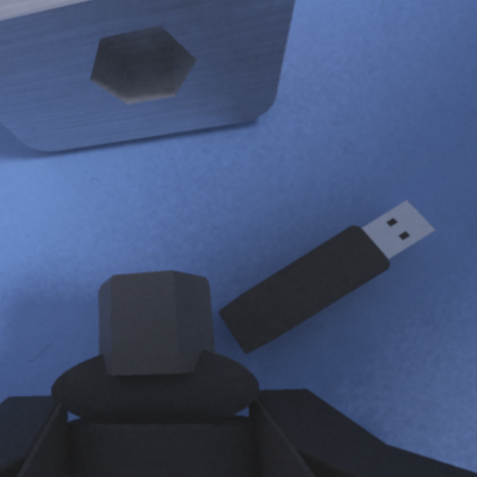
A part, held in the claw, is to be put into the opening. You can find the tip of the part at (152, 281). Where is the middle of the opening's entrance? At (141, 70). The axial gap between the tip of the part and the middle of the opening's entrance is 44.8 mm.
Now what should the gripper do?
It's lined up and straight, so slide it straight in.
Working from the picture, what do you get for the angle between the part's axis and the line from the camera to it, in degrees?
80
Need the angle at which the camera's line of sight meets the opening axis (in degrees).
49
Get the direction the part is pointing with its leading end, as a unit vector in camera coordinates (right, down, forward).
[-0.04, -0.96, 0.27]
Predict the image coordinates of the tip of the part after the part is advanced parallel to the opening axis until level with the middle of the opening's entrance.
(141, 69)
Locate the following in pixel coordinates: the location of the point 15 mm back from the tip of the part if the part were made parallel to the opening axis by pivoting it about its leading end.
(156, 371)
